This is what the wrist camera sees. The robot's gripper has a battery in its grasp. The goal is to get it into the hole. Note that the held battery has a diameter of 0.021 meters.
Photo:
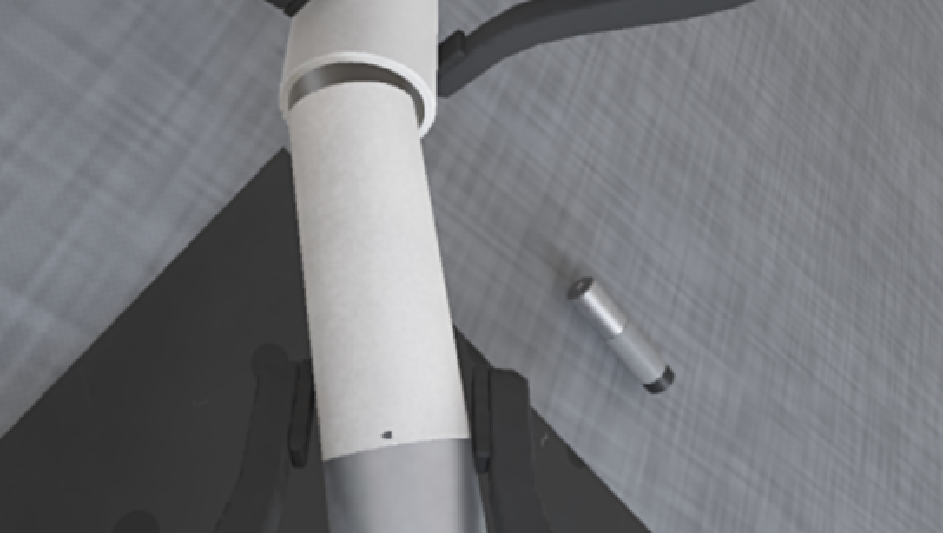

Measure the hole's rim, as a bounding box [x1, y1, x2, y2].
[288, 61, 425, 151]
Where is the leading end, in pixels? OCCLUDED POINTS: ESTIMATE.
(351, 112)
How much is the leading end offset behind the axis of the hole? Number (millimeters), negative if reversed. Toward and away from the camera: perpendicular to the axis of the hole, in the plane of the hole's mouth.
-3
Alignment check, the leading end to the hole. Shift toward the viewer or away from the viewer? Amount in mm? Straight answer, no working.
Away, 3 mm
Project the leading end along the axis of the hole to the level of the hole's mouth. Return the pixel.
(352, 97)
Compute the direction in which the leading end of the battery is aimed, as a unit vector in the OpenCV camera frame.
[-0.15, -0.91, 0.39]
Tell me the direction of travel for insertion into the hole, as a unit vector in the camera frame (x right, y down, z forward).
[0.03, -0.81, 0.58]
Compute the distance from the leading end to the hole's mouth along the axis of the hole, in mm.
3 mm
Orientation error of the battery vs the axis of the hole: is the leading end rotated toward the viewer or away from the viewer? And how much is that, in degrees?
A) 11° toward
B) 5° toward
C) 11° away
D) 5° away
A
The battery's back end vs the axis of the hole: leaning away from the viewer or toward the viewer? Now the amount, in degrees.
Away, 11°
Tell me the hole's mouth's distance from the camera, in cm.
14.1 cm
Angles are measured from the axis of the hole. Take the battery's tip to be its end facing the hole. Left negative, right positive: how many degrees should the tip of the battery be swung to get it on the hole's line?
12°
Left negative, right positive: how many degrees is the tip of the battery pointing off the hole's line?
-12°
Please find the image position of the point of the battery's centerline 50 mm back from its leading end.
(393, 419)
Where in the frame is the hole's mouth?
(356, 109)
